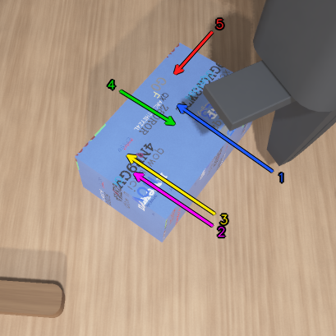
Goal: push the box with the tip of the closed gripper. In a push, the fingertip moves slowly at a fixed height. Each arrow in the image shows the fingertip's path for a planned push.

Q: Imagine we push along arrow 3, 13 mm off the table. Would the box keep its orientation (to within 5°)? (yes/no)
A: no
